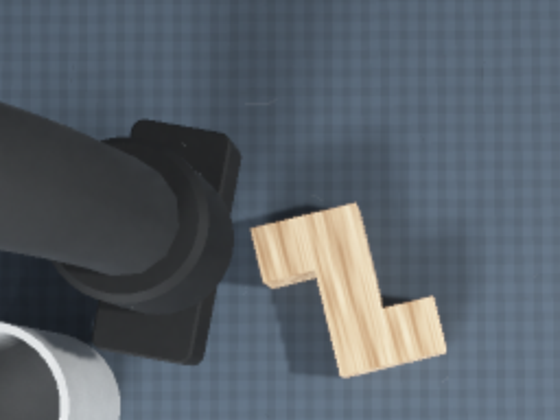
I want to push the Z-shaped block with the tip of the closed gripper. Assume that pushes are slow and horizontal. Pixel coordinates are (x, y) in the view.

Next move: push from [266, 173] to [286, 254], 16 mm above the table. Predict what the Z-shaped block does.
It slides, and turns counterclockwise by about 15° (seen from above).

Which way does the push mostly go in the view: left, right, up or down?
down
